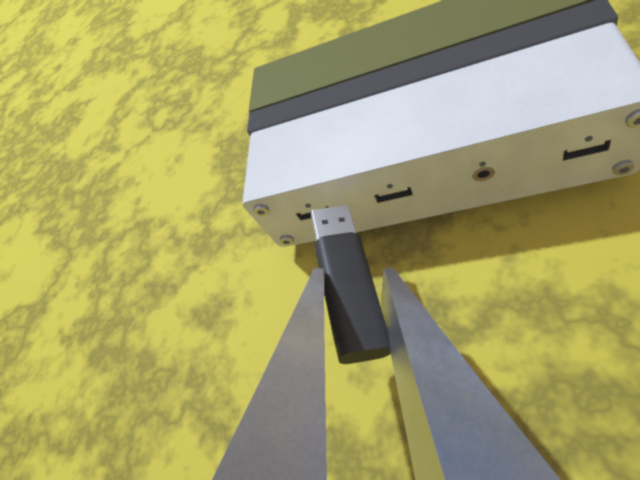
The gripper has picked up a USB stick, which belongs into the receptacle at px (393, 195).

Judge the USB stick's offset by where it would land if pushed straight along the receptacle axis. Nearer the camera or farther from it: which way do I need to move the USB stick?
Farther from it.
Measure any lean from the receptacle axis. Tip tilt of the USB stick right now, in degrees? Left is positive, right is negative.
+10°
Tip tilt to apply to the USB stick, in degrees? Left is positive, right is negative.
-10°
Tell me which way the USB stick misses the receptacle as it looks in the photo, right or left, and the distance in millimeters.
Left, 21 millimeters
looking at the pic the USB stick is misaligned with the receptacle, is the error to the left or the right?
to the left
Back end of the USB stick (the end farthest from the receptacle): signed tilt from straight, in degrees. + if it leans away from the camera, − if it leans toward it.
-3°
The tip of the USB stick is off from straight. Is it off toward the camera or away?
away
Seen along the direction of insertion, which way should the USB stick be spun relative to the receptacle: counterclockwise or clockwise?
It should be spun counterclockwise.
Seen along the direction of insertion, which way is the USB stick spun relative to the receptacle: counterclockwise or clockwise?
It's spun clockwise.
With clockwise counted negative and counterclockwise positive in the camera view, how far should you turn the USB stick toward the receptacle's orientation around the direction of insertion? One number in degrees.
+21°
